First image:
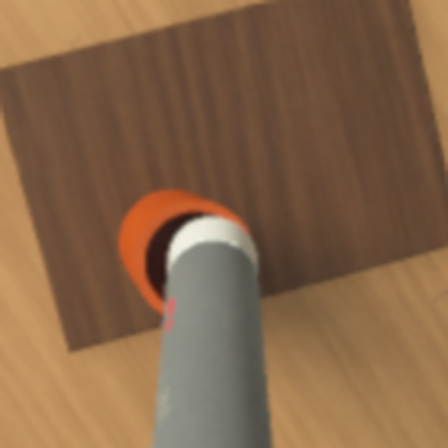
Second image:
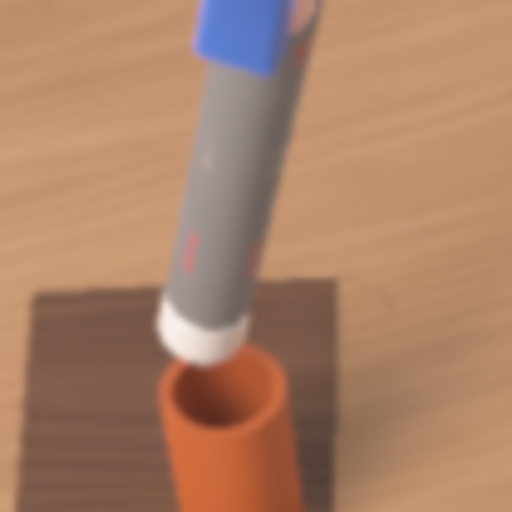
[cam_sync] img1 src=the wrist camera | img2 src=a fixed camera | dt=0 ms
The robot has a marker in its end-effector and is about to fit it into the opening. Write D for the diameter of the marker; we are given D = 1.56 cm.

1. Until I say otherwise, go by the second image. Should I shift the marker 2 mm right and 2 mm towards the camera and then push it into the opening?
Not yet. Swing the marker's rear end 10.8° left and 13.4° away from the camera, pivoting on its leading end. Then make that move, and push it straight in.
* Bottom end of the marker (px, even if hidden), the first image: (212, 256)
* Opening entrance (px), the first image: (195, 262)
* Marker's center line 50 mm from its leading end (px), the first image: (212, 382)
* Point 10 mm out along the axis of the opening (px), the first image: (201, 267)
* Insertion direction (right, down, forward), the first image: [-0.14, -0.13, 0.98]
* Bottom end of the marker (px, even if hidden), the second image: (201, 328)
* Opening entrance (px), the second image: (222, 389)
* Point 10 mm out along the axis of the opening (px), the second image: (216, 354)
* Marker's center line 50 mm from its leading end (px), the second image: (233, 180)
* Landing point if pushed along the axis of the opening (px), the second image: (210, 382)
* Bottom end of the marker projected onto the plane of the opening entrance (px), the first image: (201, 248)
